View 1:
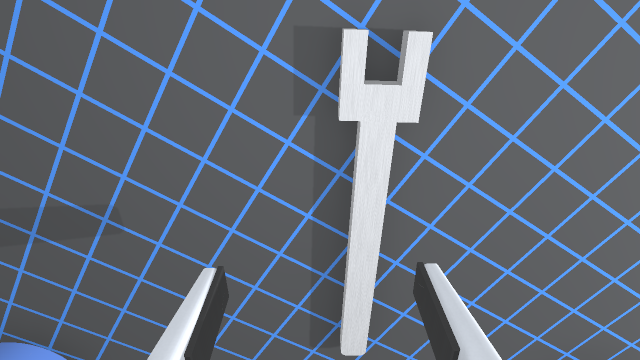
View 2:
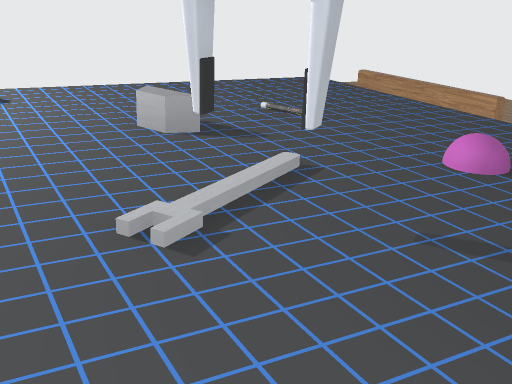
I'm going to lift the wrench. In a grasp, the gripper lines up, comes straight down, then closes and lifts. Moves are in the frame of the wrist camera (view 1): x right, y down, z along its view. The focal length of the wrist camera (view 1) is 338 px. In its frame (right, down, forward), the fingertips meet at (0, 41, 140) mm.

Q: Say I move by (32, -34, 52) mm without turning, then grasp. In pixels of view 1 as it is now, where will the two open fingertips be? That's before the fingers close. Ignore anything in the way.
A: (308, 193) and (445, 190)

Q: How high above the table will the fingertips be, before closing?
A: 4 mm

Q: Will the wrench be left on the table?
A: No

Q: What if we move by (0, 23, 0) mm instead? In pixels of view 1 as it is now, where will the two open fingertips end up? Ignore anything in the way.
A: (226, 337) and (414, 333)

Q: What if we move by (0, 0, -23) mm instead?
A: (208, 301) and (433, 296)

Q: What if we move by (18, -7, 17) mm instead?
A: (275, 254) and (442, 251)

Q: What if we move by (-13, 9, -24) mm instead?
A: (168, 328) and (395, 323)
